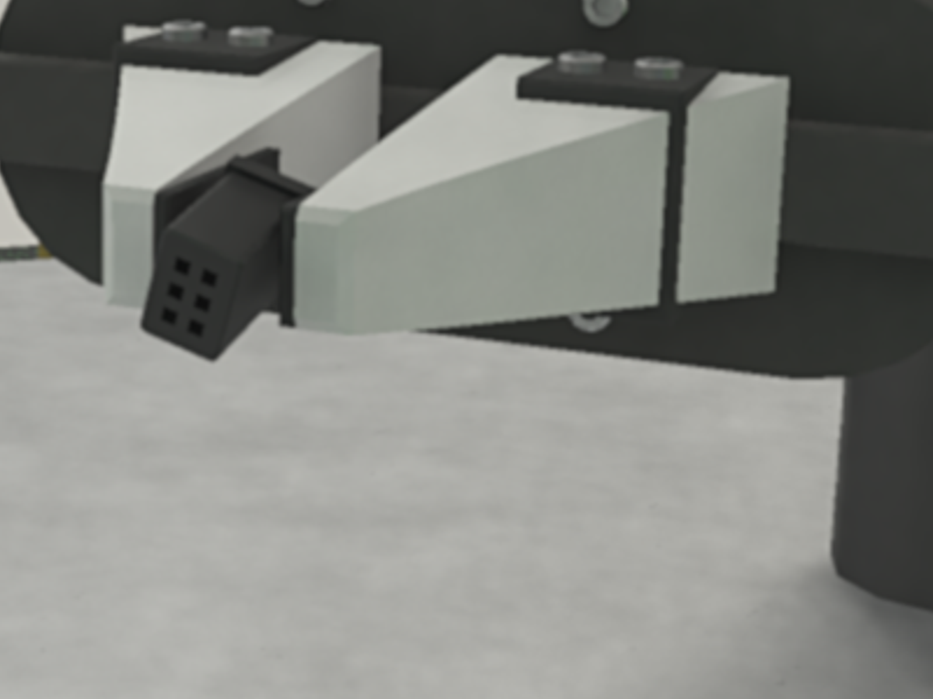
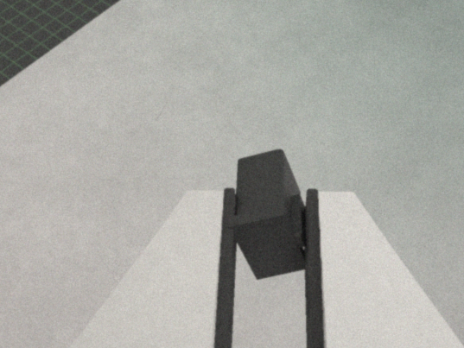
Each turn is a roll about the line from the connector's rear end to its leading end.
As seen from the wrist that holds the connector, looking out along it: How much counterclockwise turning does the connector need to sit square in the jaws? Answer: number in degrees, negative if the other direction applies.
-18
